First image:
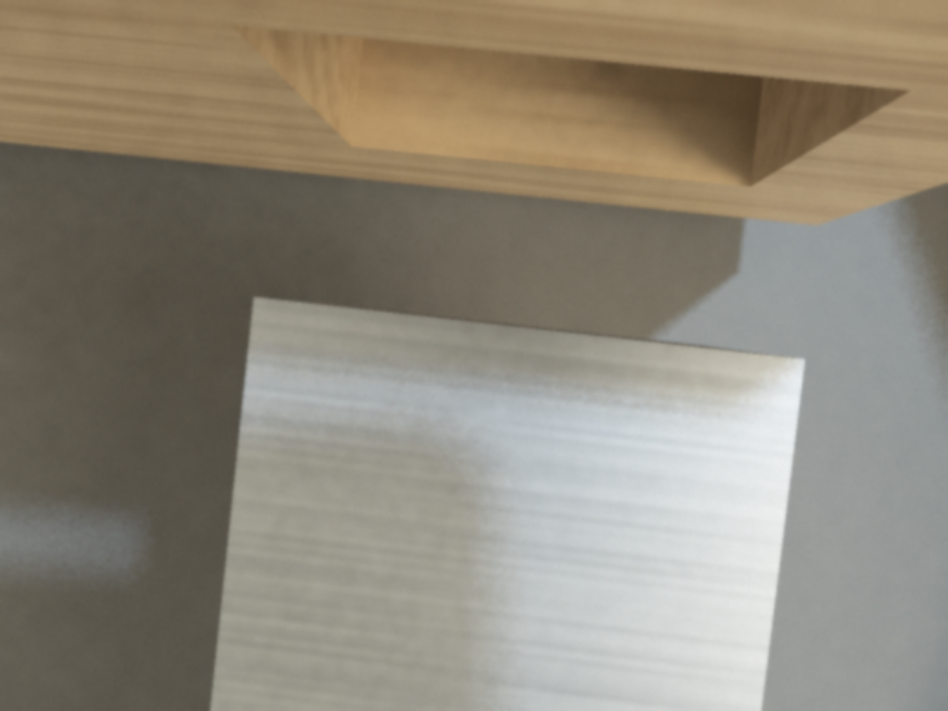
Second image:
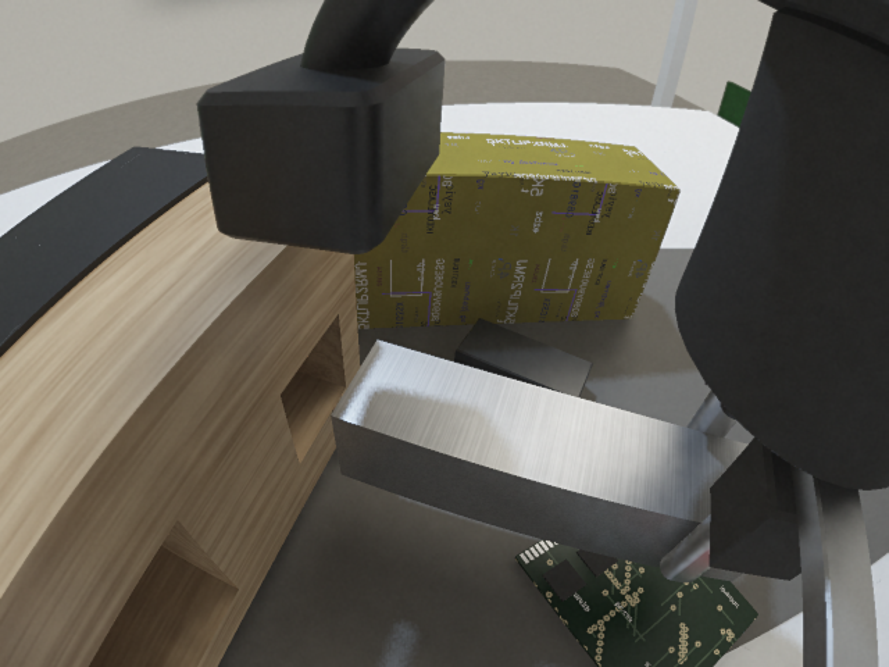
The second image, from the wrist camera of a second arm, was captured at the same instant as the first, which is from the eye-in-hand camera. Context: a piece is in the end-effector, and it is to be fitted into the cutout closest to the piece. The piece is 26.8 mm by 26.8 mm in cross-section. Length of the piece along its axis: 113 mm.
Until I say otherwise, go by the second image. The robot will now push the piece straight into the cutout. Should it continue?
Yes. It's lined up and straight, so guide it straight in.
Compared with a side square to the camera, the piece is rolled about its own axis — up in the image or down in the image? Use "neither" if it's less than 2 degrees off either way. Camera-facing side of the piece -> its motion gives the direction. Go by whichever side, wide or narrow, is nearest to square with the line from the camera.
Up
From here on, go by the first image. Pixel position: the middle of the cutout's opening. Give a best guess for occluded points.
(555, 126)
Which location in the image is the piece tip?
(525, 326)
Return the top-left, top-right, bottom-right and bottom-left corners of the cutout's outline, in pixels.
(230, 25), (911, 90), (750, 186), (351, 146)
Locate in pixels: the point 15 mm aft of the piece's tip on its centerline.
(498, 563)
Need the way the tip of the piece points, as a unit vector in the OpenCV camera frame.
[0.11, -0.99, -0.03]
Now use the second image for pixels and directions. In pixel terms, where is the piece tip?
(358, 408)
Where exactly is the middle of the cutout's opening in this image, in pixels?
(317, 390)
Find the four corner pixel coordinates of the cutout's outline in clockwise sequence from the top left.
(338, 313), (346, 387), (299, 464), (280, 395)
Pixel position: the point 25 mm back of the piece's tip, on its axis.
(448, 437)
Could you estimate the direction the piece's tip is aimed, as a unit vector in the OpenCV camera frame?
[-0.95, -0.27, 0.18]
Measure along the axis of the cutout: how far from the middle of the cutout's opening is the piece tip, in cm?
1.23 cm
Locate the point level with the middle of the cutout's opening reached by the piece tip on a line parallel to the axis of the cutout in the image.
(317, 394)
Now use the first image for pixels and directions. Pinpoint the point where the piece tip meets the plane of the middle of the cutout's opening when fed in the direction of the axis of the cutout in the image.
(547, 129)
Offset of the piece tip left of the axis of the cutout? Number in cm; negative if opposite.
0.04
